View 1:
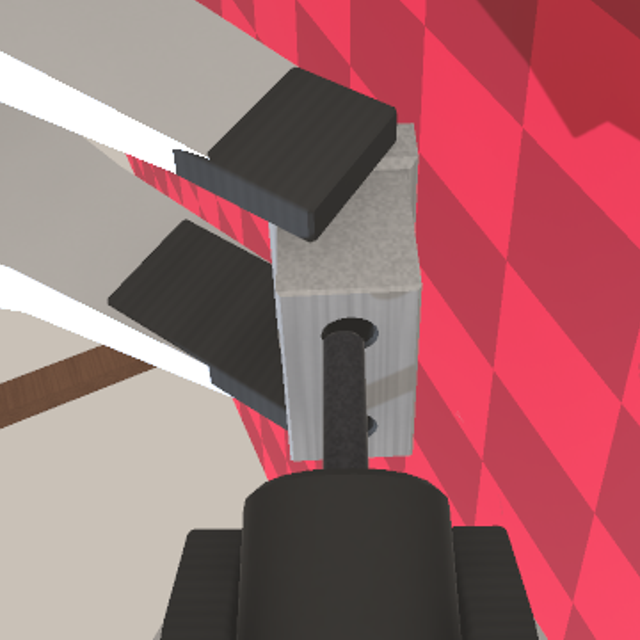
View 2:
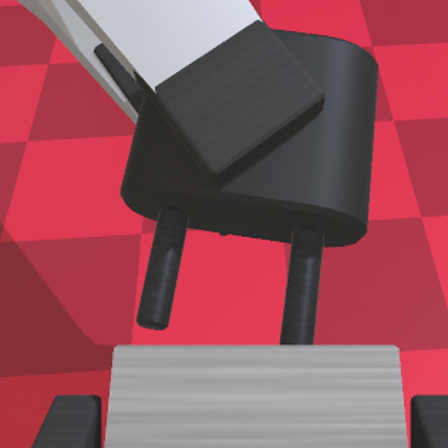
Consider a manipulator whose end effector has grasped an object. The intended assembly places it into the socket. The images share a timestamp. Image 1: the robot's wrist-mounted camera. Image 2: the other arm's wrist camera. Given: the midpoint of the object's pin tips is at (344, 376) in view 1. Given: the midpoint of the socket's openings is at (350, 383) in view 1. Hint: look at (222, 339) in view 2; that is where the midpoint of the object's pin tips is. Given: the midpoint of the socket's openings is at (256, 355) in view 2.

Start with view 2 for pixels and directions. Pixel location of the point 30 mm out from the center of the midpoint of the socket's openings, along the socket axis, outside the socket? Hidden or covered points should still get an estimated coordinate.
(256, 137)

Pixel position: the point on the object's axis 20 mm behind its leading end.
(246, 188)

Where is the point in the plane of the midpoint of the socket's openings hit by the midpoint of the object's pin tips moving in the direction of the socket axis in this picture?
(222, 354)

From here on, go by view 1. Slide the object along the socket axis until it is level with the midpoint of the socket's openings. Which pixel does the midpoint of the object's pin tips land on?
(343, 362)

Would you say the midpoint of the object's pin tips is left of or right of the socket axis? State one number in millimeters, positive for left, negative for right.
0.7

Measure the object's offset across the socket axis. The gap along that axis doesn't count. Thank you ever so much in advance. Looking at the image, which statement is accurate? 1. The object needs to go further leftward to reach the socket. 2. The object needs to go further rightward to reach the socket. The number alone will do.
2

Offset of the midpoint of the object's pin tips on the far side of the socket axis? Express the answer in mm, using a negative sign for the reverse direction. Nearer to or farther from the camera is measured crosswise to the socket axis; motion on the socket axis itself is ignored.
-4.3

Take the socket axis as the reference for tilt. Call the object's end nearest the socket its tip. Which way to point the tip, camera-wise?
Away from the camera.

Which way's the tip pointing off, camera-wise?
Toward the camera.

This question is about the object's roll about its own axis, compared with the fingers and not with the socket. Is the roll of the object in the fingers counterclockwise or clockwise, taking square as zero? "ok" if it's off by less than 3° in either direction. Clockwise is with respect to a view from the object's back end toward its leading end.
ok

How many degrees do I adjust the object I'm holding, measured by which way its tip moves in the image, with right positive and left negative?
-2.2°

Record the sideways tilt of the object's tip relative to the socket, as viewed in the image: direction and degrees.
Right, 2.2°
